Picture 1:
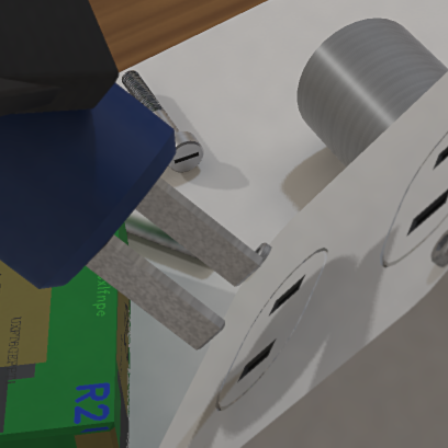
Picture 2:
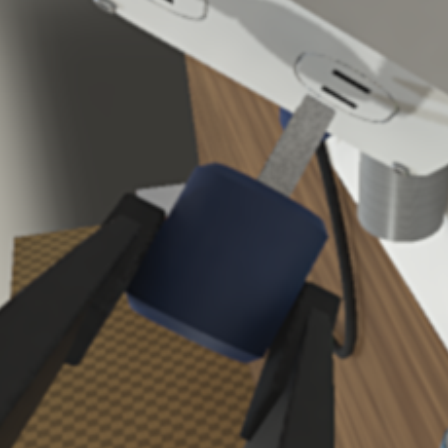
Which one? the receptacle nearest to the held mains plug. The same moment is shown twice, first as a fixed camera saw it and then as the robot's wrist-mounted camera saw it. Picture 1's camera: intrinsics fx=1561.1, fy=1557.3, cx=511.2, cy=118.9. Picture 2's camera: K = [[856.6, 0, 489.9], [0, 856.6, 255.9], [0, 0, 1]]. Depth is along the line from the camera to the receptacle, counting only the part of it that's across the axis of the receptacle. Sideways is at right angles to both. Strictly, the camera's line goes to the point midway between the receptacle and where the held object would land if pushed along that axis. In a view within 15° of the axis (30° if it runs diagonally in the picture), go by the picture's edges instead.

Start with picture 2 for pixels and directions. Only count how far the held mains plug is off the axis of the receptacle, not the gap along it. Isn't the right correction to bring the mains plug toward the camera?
No
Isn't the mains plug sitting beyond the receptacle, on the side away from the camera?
No
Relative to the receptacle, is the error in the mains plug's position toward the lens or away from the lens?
Toward the lens
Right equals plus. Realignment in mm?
3.1 mm
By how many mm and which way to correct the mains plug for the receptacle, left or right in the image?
3.1 mm right
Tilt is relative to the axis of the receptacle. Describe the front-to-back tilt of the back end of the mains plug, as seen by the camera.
Leaning away from the camera
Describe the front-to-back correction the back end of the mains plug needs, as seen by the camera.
Leaning toward the camera
